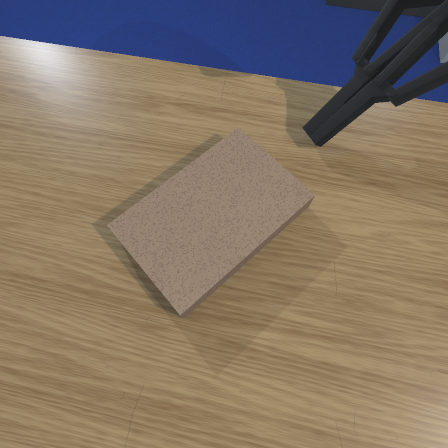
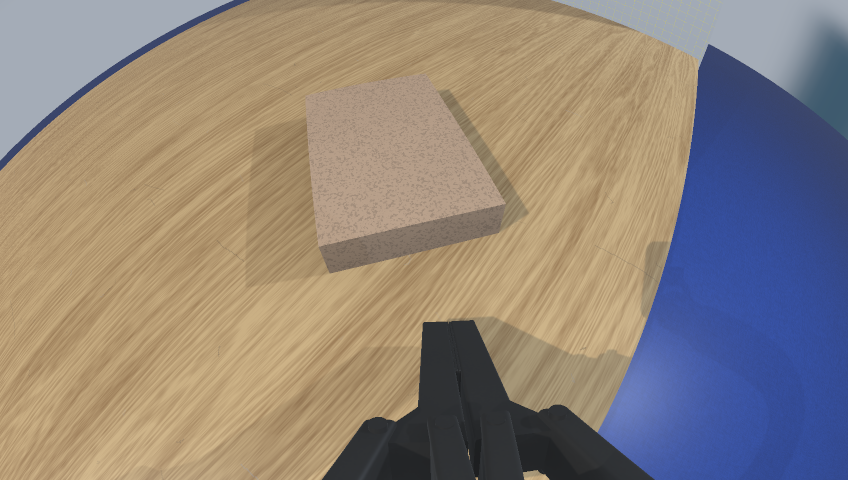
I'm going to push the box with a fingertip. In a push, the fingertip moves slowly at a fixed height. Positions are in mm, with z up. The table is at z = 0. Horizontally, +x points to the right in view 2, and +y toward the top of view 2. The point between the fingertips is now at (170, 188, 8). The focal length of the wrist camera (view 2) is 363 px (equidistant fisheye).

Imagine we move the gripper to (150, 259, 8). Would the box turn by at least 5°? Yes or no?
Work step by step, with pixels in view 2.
The push goes from (448, 337) to (402, 201).
In view 2, it goes mostly up.
The center of mass is at (386, 150).
The push's line passes through the center of mass.
Pushing up, through the center of mass, slides it with almost no turn.
Answer: No
